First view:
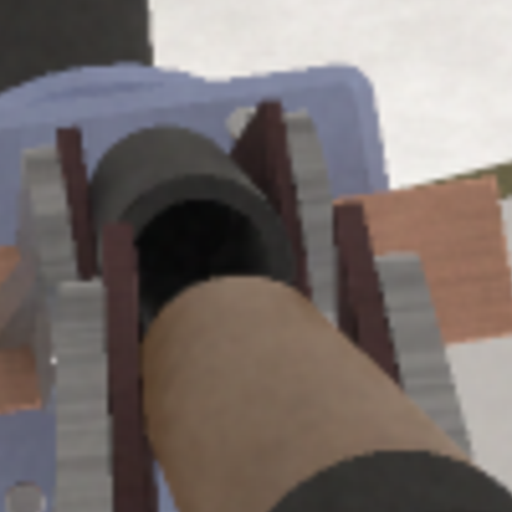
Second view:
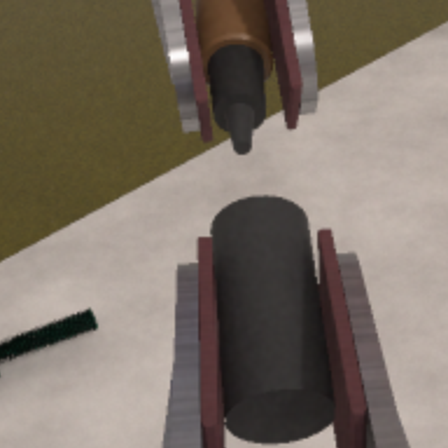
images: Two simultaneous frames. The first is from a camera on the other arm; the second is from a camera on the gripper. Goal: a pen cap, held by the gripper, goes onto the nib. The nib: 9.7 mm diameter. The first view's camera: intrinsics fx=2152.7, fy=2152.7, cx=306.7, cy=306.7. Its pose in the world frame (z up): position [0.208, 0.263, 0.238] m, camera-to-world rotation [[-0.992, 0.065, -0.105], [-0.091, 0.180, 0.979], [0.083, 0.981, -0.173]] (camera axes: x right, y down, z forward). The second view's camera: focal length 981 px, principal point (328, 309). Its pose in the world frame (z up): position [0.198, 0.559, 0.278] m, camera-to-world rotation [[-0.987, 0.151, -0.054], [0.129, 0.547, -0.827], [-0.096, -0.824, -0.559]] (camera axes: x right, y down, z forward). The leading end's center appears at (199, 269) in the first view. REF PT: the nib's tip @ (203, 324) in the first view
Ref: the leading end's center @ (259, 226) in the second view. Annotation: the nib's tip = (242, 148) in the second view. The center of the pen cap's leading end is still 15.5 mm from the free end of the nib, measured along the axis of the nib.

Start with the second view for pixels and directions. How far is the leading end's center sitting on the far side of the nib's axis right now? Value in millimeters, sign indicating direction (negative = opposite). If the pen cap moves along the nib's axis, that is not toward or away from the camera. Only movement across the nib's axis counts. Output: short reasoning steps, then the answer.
Leading end at (259, 226), nib at (242, 148)
Gap along the axis ≈ 15.5 mm
Pushed straight on, it lands at (253, 154)
Its miss has a component of 6.9 px farther from the camera
Scale that way ≈ 4.55 px/mm
Offset = 6.9 / 4.55 = 1.5 mm
Answer: 1.5
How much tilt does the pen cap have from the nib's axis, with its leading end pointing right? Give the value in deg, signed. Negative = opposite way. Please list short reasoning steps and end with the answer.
Leading end at (259, 226)
30 mm back along its center line: (279, 399)
If it were straight, that would be at (274, 395)
The difference has a component of 4.0 px right
At about 7.46 px/mm, that's 4.0 / 7.46 = 0.5 mm
Its back end leans asin(0.5 / 30) = 1° that way, so its leading end points left
Answer: -1
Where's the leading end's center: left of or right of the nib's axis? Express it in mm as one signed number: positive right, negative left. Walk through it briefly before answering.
Leading end at (259, 226), nib at (242, 148)
Gap along the axis ≈ 15.5 mm
Pushed straight on, it lands at (253, 154)
Its miss has a component of 10.1 px right
Scale that way ≈ 6.24 px/mm
Offset = 10.1 / 6.24 = 1.6 mm
Answer: 1.6
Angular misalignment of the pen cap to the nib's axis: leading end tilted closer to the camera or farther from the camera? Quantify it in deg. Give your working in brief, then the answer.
If it were straight, the pen cap would be seen about 49° from end-on
It's seen about 51° from end-on
Its back end leans 51 - 49 = 2° farther from the camera, so its leading end points closer to the camera
Answer: Closer, 2°
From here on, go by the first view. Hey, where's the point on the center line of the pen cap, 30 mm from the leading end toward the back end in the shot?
(168, 210)
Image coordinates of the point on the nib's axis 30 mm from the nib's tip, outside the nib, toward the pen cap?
(163, 265)
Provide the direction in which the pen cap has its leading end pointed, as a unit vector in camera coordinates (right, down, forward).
[0.14, 0.20, -0.97]
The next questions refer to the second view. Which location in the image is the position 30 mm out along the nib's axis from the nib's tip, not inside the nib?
(254, 297)
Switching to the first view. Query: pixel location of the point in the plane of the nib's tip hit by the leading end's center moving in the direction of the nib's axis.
(223, 301)
